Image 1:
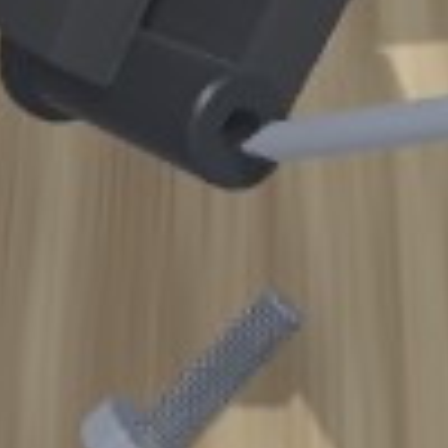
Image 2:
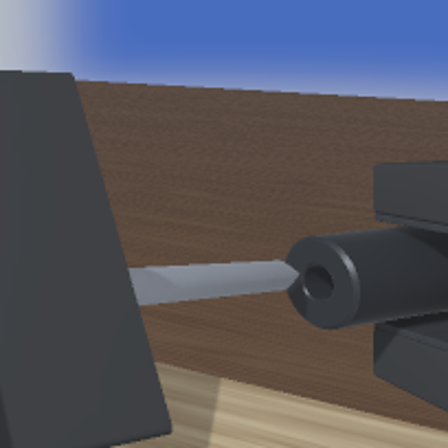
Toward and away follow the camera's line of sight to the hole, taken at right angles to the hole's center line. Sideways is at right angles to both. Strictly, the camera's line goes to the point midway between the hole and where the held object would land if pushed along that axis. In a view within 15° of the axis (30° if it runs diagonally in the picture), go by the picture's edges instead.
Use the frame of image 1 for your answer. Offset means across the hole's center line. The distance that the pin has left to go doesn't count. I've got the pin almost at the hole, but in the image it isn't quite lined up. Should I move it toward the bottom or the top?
top
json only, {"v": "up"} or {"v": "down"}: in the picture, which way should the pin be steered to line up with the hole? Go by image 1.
{"v": "up"}
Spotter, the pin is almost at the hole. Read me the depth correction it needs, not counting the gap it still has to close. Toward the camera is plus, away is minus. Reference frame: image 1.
-1 mm
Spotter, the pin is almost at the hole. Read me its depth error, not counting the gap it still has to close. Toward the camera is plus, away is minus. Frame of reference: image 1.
+1 mm
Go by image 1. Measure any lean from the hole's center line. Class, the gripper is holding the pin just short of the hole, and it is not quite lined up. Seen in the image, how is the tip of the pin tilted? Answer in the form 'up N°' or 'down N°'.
down 20°
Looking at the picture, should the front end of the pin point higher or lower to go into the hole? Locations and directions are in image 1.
higher
